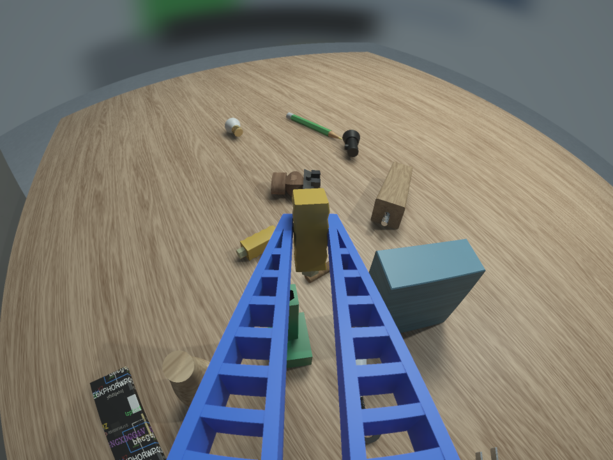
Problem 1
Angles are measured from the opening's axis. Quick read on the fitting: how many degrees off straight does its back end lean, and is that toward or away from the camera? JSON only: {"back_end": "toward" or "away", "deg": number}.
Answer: {"back_end": "away", "deg": 11}
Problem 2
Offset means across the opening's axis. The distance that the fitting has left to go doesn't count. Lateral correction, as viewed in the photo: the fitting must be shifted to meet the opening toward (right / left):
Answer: Left
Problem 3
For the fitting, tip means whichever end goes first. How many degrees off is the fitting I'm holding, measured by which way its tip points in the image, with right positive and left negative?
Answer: 2°
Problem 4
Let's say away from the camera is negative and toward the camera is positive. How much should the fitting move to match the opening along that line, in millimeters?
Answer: +2 mm
